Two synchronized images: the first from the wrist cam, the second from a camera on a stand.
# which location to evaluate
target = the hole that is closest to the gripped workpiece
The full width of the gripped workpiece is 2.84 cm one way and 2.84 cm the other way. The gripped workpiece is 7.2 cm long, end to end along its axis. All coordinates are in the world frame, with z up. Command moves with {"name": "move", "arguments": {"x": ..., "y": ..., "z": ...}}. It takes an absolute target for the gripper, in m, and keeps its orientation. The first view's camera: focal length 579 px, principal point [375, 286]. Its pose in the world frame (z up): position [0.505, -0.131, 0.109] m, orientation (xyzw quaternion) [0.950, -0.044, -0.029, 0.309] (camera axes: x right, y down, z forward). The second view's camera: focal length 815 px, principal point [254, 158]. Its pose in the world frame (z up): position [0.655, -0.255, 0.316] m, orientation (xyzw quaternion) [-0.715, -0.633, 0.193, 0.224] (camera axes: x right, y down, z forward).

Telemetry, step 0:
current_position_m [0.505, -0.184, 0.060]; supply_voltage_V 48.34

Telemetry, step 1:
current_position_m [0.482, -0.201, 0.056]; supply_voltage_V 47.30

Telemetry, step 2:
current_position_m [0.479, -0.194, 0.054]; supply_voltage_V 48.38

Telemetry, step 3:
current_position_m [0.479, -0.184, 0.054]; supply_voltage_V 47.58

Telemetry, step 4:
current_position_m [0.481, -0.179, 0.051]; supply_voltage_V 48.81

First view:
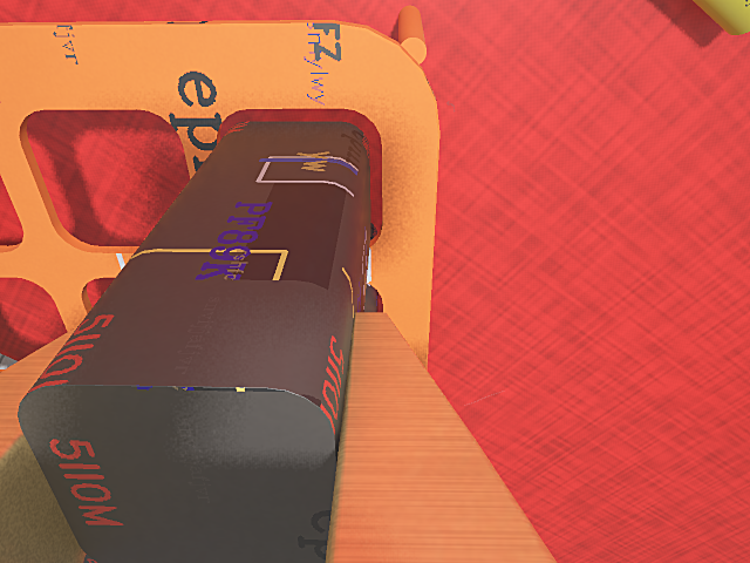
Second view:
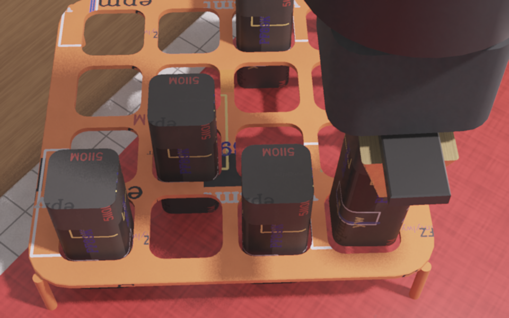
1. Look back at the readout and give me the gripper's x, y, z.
[0.481, -0.179, 0.051]

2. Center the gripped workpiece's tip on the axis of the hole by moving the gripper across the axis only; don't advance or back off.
{"name": "move", "arguments": {"x": 0.481, "y": -0.179, "z": 0.051}}
